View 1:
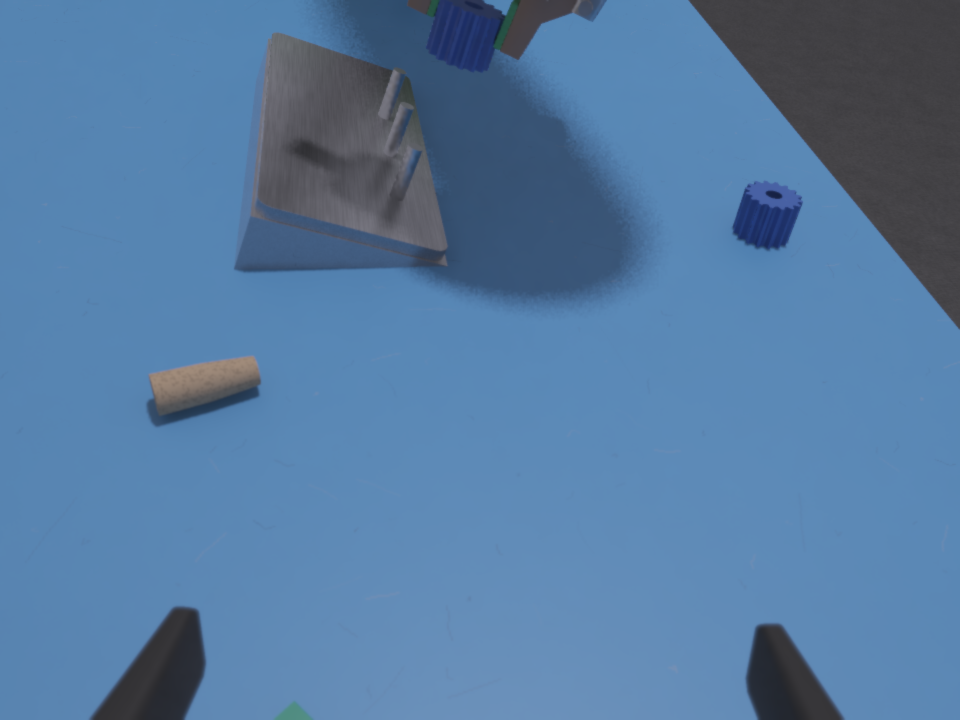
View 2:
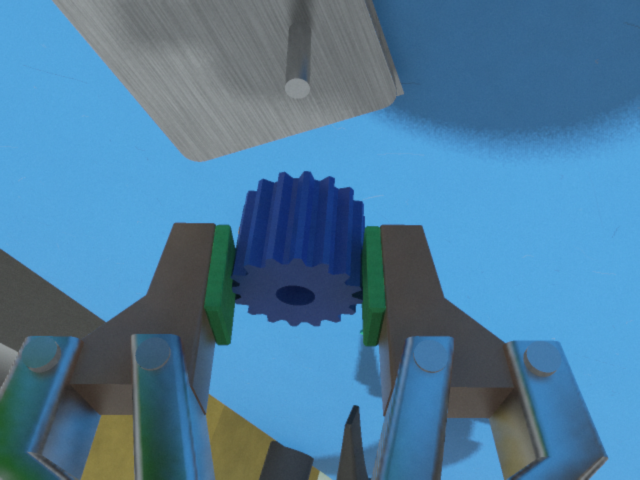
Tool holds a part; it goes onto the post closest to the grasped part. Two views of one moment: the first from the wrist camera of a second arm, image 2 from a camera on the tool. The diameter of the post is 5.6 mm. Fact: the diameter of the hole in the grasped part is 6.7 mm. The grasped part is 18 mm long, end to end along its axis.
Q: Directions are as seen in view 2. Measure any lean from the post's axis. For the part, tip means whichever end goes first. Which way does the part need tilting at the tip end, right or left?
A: Left
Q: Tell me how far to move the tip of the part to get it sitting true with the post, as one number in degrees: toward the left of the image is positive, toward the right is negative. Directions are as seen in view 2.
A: 4°
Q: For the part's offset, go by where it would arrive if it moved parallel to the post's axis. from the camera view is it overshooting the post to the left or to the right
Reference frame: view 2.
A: to the right
